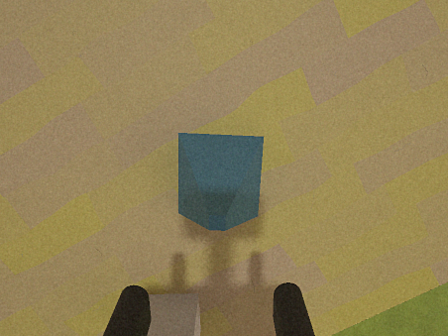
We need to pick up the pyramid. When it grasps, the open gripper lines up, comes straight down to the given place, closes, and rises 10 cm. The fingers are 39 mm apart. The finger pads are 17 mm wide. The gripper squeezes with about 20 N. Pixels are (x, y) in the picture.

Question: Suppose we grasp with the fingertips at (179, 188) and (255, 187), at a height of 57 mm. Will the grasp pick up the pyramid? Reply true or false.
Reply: true
